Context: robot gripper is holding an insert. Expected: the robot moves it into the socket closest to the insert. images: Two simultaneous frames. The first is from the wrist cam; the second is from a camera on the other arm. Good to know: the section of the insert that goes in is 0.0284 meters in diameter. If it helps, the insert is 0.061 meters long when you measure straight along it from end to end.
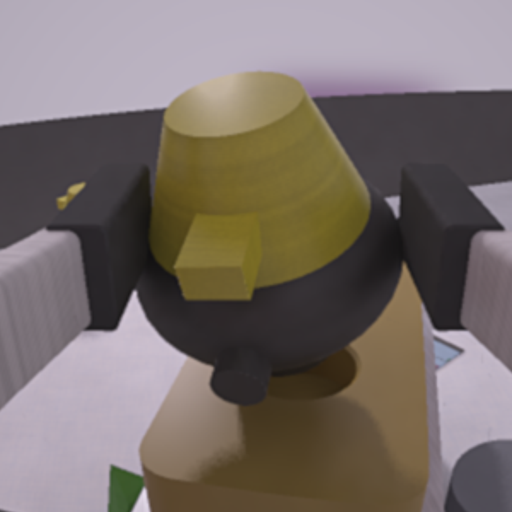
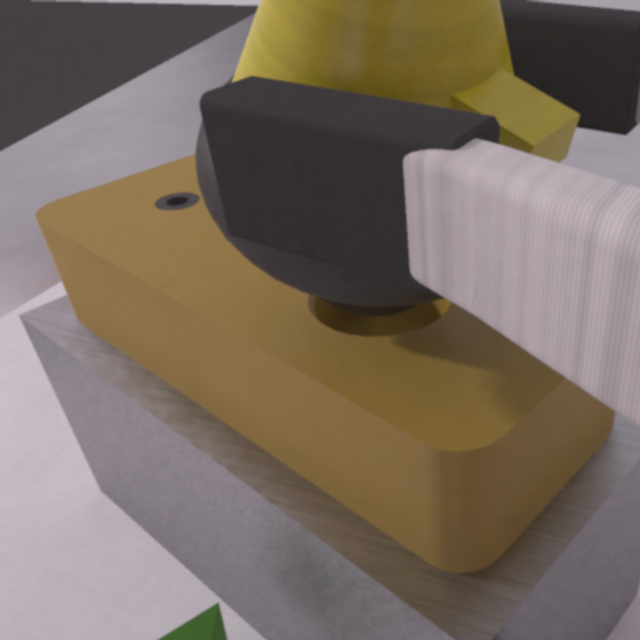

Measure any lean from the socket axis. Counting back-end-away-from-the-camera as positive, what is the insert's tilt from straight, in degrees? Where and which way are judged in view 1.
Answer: -16 degrees

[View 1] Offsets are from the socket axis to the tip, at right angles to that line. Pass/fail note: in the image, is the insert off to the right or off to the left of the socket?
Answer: Off to the left

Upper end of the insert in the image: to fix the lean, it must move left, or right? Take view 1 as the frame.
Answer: right

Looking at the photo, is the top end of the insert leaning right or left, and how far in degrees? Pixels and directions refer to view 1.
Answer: Left, 9°

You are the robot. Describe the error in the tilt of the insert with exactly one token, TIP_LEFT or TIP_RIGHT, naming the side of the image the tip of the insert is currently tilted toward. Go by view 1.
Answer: TIP_RIGHT

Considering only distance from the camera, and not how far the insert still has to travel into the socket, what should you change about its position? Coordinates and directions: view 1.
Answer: Move it farther from the camera

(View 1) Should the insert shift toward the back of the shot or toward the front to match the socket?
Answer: Toward the back
